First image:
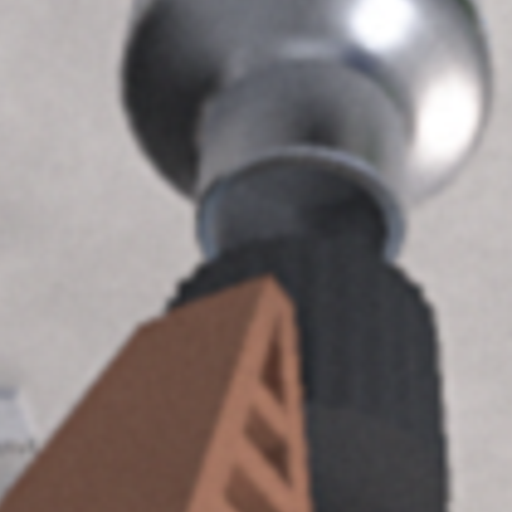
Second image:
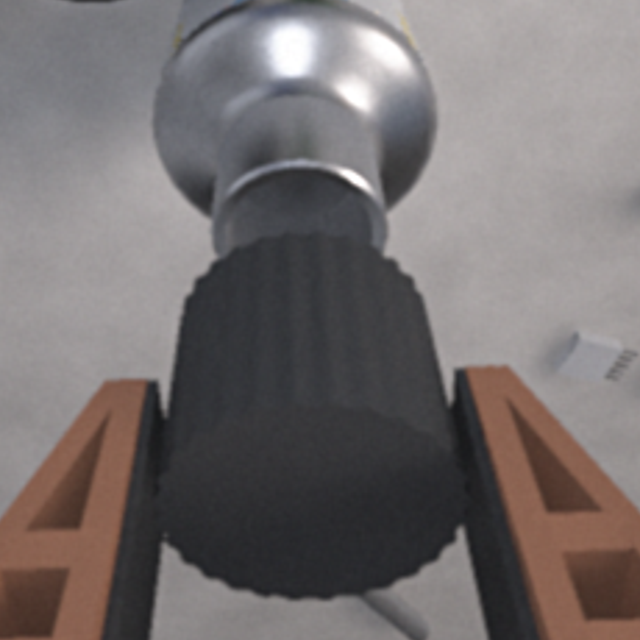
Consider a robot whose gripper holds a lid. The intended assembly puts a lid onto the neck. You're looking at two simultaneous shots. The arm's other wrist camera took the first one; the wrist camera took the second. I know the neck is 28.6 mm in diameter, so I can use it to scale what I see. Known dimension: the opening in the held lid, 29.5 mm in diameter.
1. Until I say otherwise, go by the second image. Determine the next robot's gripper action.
It's lined up and straight, so guide it straight on.
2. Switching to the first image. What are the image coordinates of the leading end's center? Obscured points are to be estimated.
(299, 336)
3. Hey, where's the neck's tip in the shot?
(301, 234)
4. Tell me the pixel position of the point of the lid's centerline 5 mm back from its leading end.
(298, 367)
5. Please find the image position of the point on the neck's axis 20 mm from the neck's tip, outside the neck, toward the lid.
(297, 345)
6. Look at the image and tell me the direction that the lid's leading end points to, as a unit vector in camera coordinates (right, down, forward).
[0.02, -0.67, 0.75]
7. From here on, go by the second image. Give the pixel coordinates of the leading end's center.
(303, 328)
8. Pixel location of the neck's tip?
(299, 236)
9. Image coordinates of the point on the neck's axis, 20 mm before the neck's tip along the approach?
(303, 337)
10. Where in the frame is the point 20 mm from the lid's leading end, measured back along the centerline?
(309, 470)
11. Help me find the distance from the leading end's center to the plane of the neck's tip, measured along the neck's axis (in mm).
19 mm
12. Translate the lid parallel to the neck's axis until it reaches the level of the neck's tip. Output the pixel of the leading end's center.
(299, 235)
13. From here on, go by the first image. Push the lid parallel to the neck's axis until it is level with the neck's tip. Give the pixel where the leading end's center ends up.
(303, 233)
